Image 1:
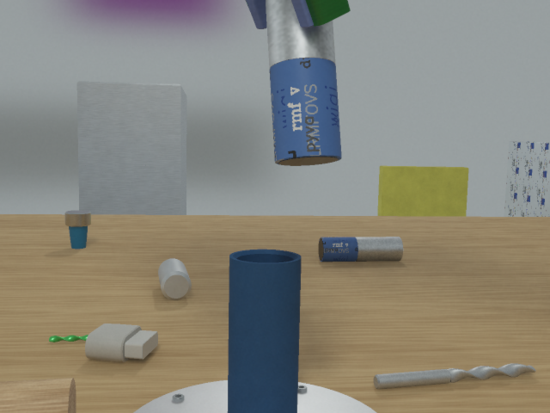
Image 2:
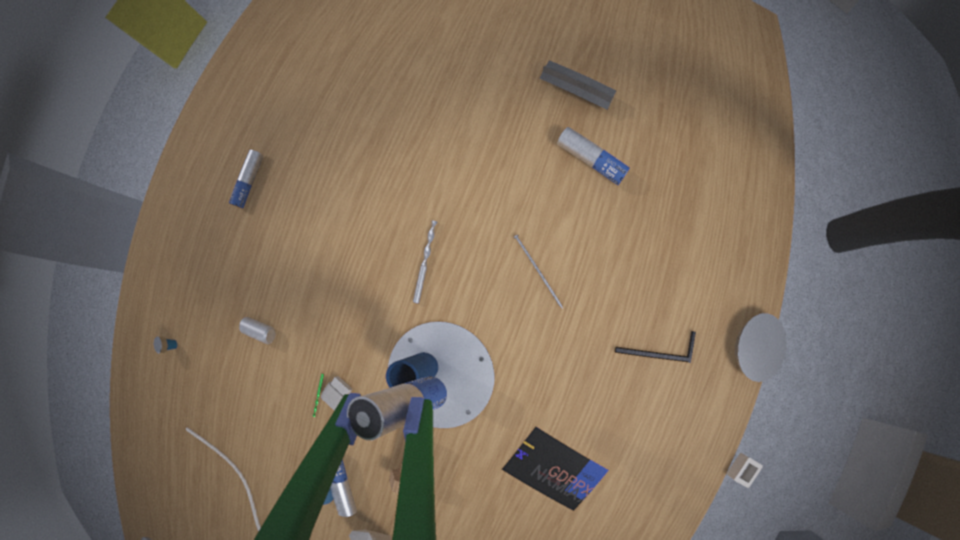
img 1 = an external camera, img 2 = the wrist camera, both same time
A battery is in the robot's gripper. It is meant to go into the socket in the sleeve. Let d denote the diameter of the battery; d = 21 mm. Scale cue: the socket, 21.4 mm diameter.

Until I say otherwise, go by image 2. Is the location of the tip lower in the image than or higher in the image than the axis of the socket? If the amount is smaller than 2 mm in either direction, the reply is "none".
none

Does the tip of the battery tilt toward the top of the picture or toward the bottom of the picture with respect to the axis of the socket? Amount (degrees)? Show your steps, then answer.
Tip at [432, 392]
50 mm back along its center line: [388, 410]
If it were straight, that would be at [406, 413]
The difference has a component of 1.1 px toward the top of the picture
At about 1.91 px/mm, that's 1.1 / 1.91 = 0.6 mm
Its tail end leans asin(0.6 / 50) = 1° that way, so its tip points toward the bottom of the picture
Final answer: Down, 1°

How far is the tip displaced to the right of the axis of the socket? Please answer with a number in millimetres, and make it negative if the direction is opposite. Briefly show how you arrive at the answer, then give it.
Tip at [432, 392], socket at [402, 377]
Gap along the axis ≈ 36.5 mm
Pushed straight in, it lands at [444, 381]
Its miss has a component of 42.9 px to the right
Scale that way ≈ 1.31 px/mm
Offset = 42.9 / 1.31 = 32.7 mm
Final answer: 32.7

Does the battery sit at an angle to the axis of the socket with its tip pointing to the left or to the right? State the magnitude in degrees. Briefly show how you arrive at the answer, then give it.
Tip at [432, 392]
50 mm back along its center line: [388, 410]
If it were straight, that would be at [406, 413]
The difference has a component of 19.1 px to the left
At about 1.9 px/mm, that's 19.1 / 1.9 = 10.1 mm
Its tail end leans asin(10.1 / 50) = 12° that way, so its tip points to the right
Final answer: Right, 12°
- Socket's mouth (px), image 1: [265, 256]
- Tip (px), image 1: [308, 161]
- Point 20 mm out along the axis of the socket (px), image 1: [266, 202]
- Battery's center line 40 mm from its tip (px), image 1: [300, 36]
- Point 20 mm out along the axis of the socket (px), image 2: [392, 382]
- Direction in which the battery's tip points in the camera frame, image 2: [0.32, 0.13, 0.94]
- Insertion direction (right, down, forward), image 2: [0.12, 0.12, 0.98]
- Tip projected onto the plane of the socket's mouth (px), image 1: [305, 275]
